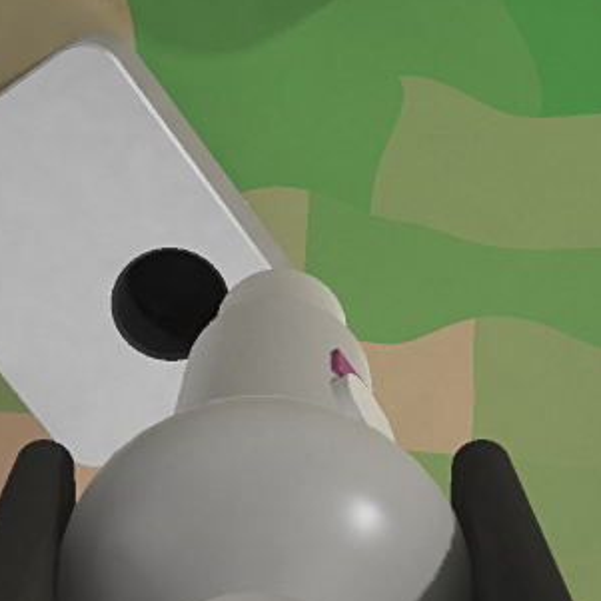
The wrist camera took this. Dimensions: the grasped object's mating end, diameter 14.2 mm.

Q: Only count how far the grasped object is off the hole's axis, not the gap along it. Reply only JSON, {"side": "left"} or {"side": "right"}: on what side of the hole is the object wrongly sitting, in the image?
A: {"side": "right"}
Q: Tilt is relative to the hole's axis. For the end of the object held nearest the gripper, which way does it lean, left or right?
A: left
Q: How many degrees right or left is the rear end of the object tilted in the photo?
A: 2° left.
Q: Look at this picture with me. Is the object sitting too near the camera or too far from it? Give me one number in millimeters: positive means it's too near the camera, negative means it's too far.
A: +9.4 mm
